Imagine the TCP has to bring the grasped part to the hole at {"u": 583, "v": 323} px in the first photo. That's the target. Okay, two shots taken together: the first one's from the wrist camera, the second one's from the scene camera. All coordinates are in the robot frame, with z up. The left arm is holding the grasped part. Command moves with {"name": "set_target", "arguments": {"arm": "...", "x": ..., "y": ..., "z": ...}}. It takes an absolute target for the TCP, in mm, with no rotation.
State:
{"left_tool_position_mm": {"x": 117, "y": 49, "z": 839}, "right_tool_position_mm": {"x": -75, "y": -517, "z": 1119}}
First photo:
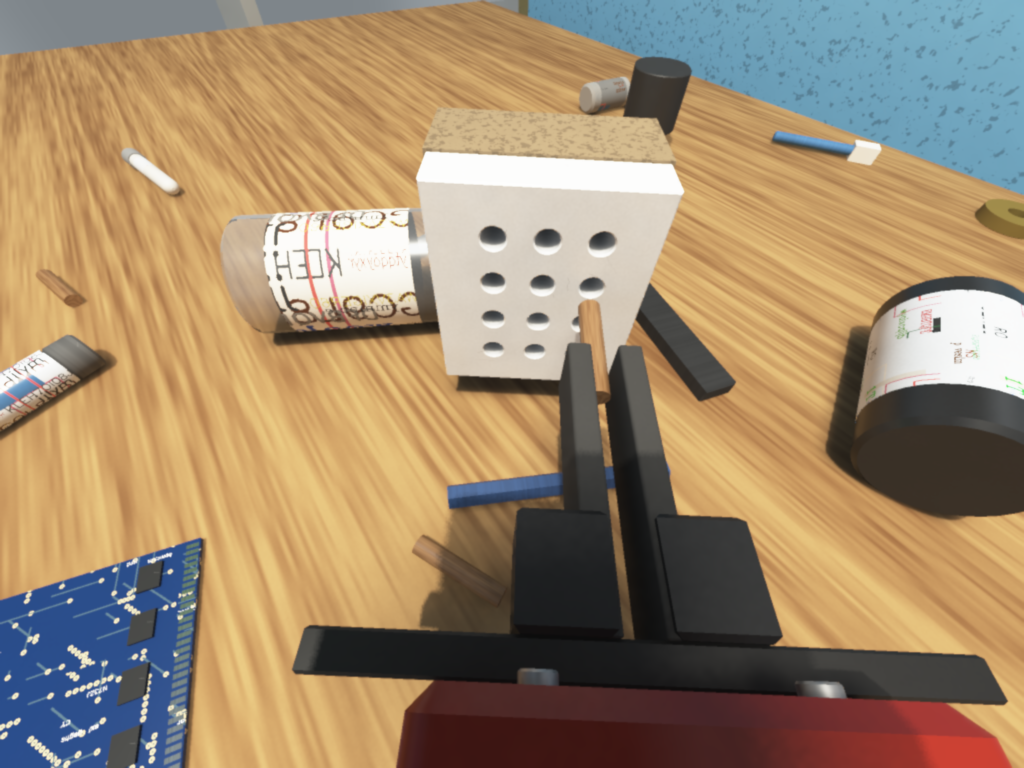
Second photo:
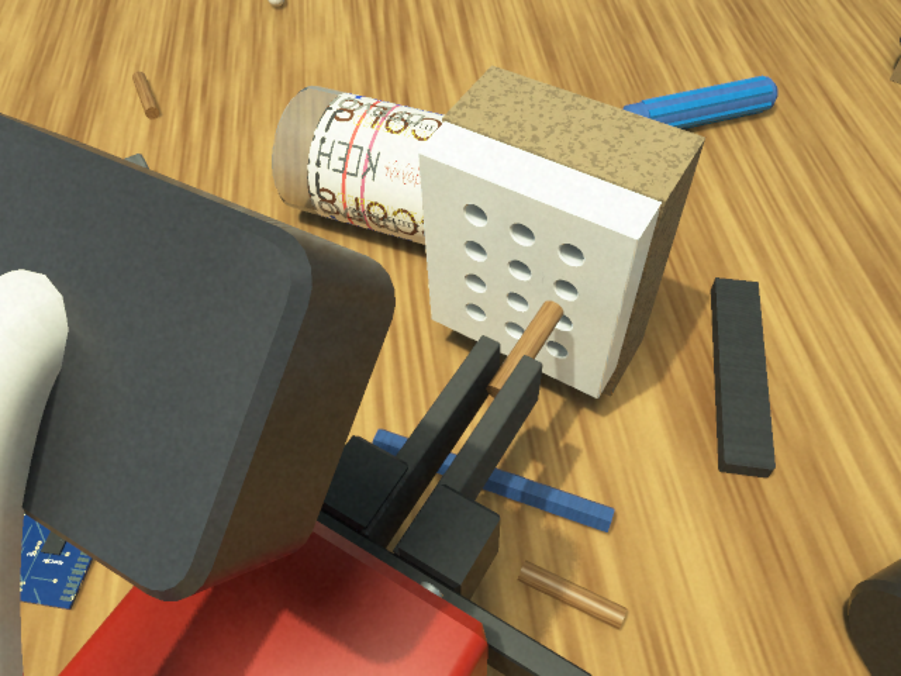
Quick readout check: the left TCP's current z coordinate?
839 mm

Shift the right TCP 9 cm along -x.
{"name": "set_target", "arguments": {"arm": "right", "x": -165, "y": -517, "z": 1119}}
